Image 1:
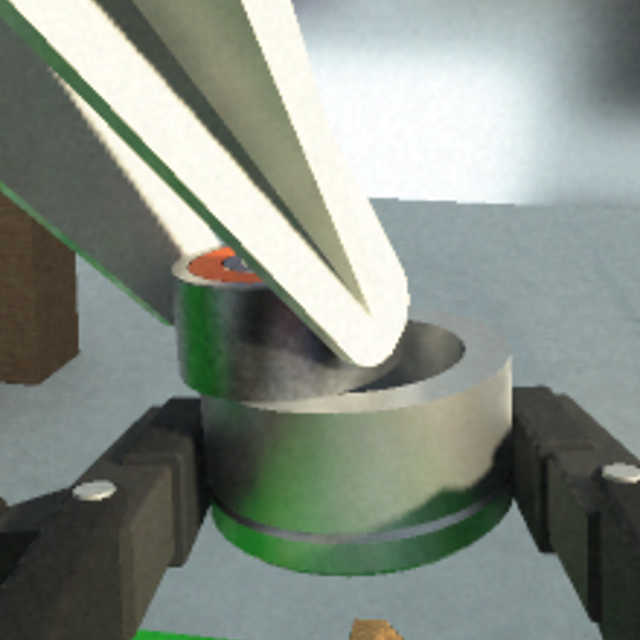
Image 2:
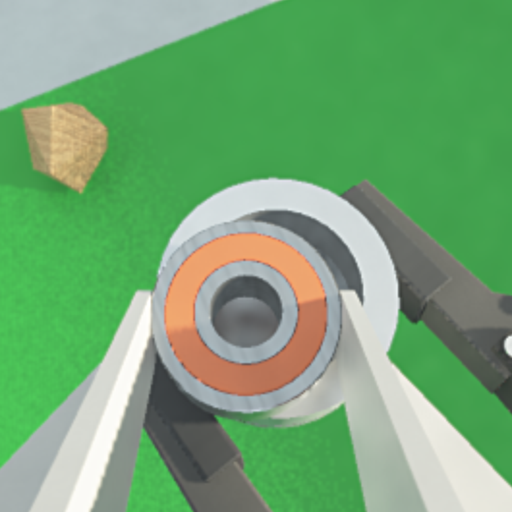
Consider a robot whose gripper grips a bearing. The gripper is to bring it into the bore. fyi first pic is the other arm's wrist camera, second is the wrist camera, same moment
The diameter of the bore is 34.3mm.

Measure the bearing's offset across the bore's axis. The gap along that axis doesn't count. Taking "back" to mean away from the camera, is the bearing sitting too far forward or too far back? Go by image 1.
too far forward
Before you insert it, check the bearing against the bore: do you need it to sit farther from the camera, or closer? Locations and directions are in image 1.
Farther
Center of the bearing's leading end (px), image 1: (291, 359)
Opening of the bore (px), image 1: (354, 351)
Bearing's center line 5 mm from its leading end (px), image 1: (288, 327)
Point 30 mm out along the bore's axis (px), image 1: (342, 159)
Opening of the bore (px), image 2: (277, 290)
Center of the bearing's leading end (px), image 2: (245, 329)
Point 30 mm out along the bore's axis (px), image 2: (284, 242)
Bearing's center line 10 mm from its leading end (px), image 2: (245, 318)
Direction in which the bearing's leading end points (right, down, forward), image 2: [0.00, 0.42, 0.91]
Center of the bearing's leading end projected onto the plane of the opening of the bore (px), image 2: (245, 329)
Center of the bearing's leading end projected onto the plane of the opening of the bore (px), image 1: (291, 360)
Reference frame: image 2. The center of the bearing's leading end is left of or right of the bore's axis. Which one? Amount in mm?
6 mm left
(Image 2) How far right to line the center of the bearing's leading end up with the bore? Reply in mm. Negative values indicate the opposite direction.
6
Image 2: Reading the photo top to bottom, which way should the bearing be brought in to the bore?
Toward the top
